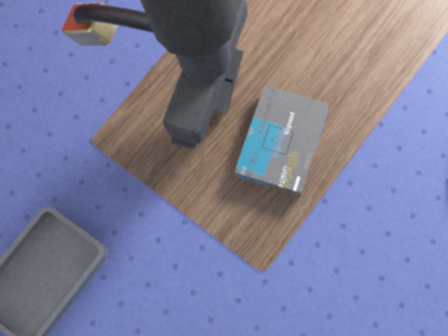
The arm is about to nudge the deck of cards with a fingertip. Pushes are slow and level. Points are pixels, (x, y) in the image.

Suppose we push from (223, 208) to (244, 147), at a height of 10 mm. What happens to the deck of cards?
It slides, and turns clockwise by about 20° (seen from above).
